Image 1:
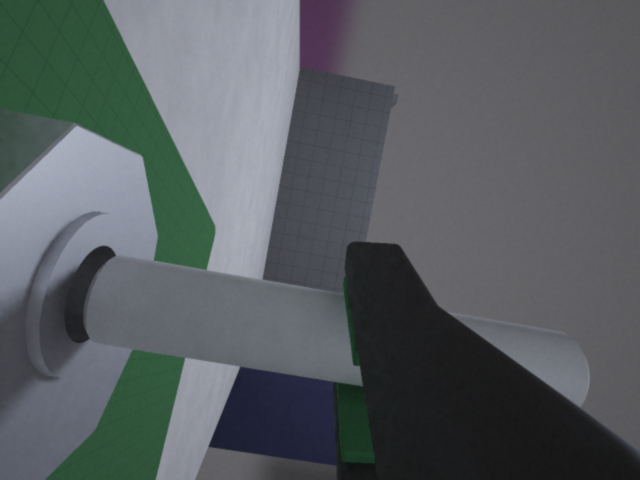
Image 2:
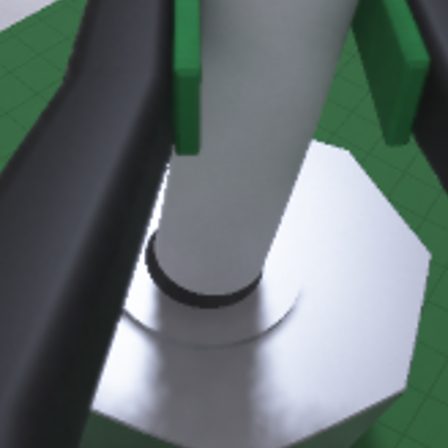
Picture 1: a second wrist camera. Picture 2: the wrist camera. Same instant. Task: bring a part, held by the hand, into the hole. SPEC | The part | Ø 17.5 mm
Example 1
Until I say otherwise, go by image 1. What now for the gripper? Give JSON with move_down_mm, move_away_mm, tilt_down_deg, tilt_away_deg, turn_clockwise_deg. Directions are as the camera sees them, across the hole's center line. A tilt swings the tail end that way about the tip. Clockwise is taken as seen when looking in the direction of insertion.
{"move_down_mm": -0.4, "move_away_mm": -0.1, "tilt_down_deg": 0, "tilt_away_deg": 0, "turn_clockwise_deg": 0}
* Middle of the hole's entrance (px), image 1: (94, 293)
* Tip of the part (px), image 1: (105, 297)
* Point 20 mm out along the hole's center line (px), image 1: (196, 310)
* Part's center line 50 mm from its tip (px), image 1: (352, 338)
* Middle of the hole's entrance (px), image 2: (204, 258)
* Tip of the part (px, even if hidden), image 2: (209, 252)
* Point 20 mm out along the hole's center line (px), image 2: (225, 186)
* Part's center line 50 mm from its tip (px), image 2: (273, 16)
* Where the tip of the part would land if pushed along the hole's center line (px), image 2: (207, 259)
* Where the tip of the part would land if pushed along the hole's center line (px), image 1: (94, 295)
